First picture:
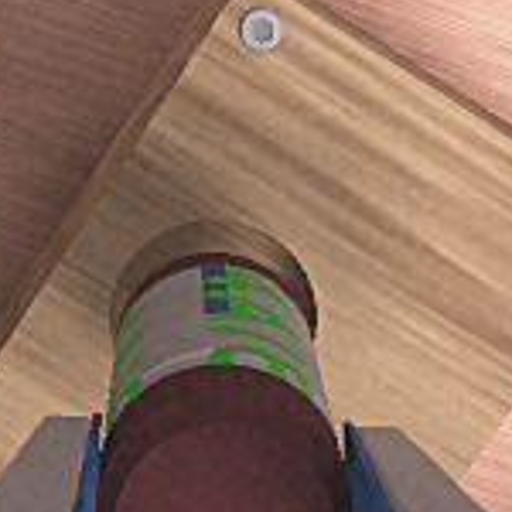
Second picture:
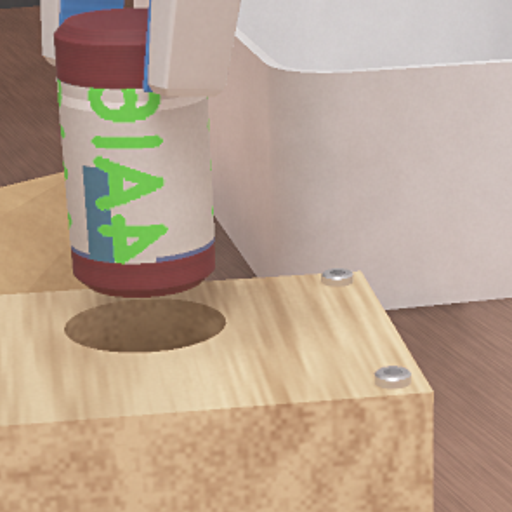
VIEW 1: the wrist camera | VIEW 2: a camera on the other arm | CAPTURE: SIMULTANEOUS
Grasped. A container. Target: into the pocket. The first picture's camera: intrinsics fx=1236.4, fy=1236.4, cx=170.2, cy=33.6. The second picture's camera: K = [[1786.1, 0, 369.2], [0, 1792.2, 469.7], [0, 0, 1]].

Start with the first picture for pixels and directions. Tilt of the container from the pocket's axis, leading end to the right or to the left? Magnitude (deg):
0°

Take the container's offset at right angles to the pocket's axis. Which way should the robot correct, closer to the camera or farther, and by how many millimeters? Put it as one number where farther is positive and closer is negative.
+1 mm
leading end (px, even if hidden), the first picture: (212, 338)
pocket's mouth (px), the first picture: (213, 319)
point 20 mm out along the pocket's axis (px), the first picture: (217, 383)
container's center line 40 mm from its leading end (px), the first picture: (222, 502)
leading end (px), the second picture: (145, 278)
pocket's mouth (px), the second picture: (145, 324)
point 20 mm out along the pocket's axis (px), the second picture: (138, 213)
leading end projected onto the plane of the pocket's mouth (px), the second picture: (148, 323)
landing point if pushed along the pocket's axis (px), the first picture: (211, 314)
